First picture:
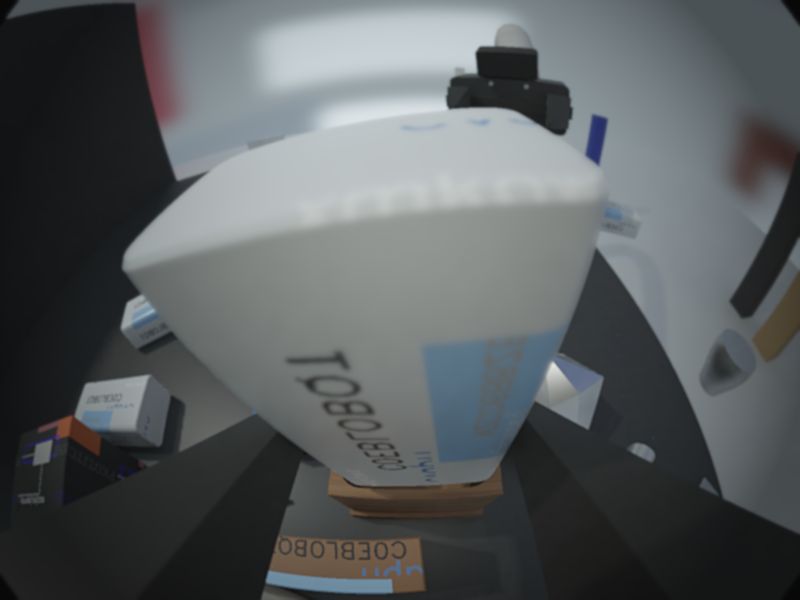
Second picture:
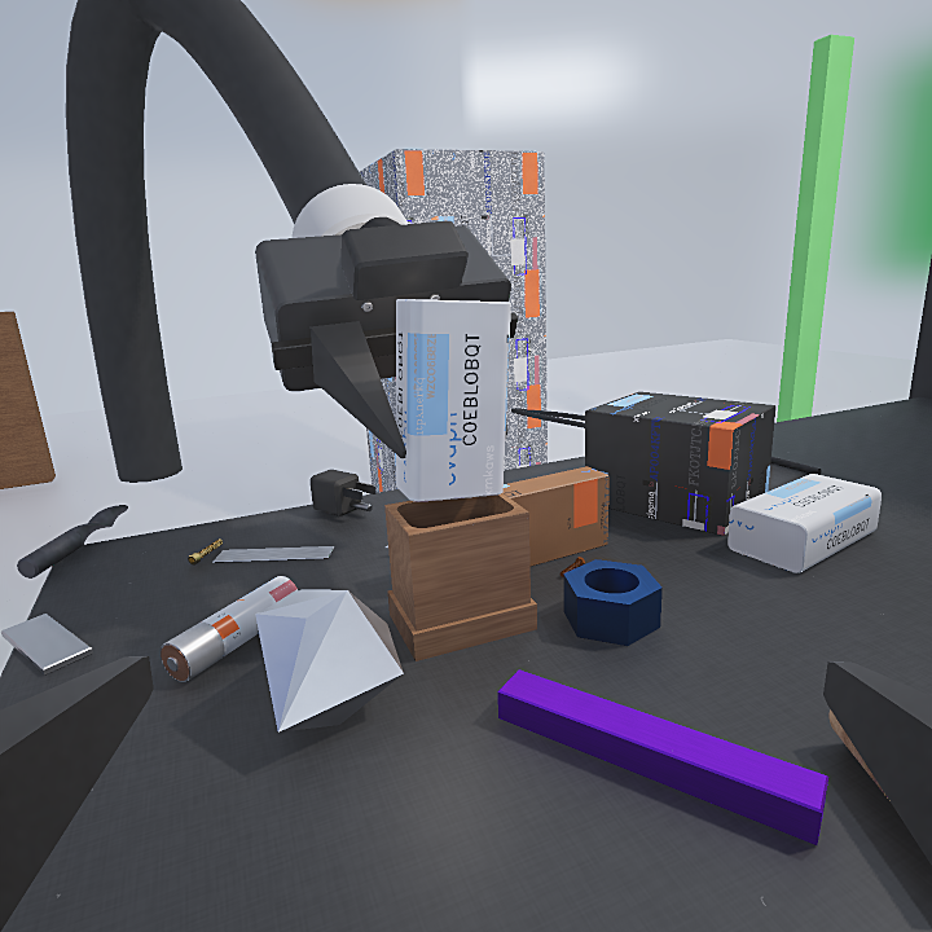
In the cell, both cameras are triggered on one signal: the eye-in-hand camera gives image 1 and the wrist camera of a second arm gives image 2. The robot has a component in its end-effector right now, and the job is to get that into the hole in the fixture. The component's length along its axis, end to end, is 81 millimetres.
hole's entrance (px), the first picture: (415, 442)
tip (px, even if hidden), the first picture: (419, 442)
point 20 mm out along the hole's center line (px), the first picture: (414, 418)
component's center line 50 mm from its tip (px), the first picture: (389, 346)
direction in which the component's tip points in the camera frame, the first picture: [0.15, 0.70, 0.70]
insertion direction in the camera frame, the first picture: [0.06, 0.72, 0.69]
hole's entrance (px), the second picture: (454, 507)
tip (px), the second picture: (449, 490)
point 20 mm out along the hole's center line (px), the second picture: (452, 464)
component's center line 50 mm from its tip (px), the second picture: (451, 376)
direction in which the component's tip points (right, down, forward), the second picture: [-0.03, 0.97, 0.24]
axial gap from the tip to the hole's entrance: 8 mm
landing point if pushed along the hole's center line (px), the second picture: (450, 506)
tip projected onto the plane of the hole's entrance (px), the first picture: (419, 449)
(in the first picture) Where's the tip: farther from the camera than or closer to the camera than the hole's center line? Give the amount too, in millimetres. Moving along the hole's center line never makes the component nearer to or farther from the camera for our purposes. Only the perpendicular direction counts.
closer, 3 mm
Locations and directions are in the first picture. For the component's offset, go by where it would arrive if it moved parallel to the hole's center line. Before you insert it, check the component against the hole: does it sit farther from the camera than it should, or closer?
Closer
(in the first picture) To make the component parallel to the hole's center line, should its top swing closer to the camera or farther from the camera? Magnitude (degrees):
farther, 1 degree
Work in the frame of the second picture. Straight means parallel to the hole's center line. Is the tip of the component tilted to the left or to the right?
The tip is tilted to the left.
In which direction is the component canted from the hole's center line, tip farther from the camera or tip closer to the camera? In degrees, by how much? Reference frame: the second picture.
closer, 3 degrees
